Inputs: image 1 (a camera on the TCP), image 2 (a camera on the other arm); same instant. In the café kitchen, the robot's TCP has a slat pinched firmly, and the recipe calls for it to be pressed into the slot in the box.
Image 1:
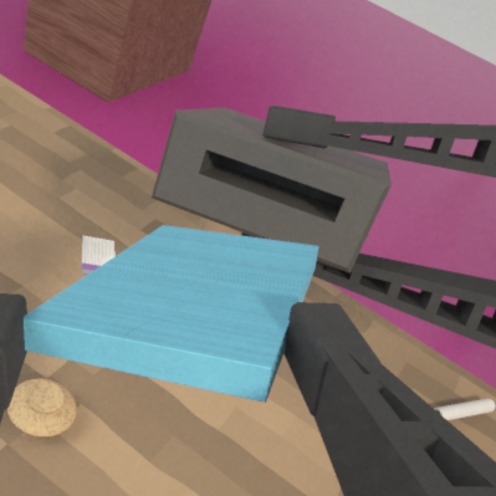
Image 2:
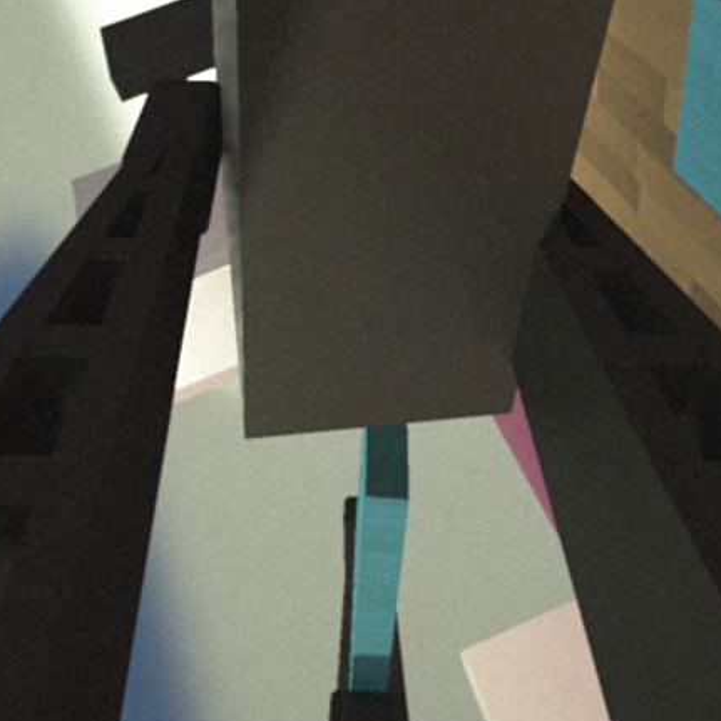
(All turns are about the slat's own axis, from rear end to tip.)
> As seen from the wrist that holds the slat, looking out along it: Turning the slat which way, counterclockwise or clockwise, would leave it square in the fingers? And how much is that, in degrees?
0 degrees
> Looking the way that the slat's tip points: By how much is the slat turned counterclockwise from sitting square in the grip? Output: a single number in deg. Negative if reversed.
0
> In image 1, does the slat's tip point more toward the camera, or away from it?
away
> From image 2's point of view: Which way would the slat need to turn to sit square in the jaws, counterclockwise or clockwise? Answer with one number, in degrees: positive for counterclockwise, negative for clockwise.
0
